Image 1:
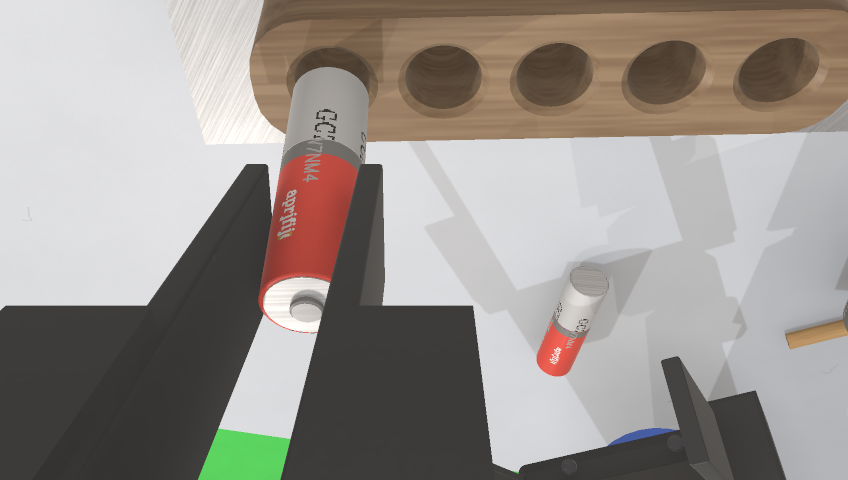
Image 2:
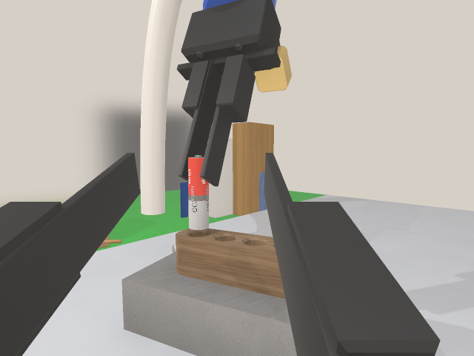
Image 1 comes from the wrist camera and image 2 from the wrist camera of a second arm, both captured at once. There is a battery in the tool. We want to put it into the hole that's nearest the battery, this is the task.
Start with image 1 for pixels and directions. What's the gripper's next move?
It's lined up and straight, so push it straight in.
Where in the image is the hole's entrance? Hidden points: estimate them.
(332, 84)
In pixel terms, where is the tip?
(331, 97)
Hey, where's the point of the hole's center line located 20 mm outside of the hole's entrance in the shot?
(324, 153)
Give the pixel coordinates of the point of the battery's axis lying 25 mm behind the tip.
(320, 188)
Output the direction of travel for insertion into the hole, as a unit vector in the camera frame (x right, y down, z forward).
[0.00, -0.73, 0.68]
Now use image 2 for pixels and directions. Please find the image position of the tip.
(198, 227)
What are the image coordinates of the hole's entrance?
(198, 233)
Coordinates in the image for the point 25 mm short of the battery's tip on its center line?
(198, 193)
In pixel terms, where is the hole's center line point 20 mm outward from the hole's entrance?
(198, 205)
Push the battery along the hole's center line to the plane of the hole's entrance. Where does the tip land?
(199, 233)
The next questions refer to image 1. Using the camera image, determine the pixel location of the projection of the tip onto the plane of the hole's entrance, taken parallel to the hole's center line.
(332, 84)
